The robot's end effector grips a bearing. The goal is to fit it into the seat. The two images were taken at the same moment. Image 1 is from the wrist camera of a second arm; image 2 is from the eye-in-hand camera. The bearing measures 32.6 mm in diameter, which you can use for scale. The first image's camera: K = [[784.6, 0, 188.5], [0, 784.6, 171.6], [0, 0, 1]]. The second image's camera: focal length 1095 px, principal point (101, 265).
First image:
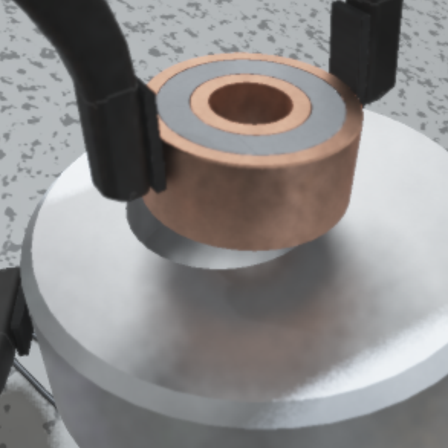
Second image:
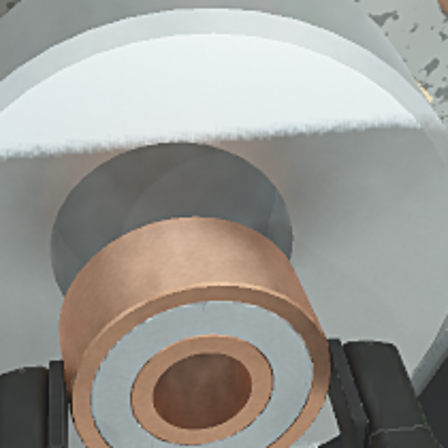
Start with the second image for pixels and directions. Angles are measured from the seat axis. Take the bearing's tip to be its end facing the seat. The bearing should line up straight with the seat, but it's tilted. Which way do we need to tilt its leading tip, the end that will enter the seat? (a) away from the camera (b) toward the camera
a
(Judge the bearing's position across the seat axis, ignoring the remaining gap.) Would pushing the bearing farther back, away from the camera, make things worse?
Yes
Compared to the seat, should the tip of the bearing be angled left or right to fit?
Right.
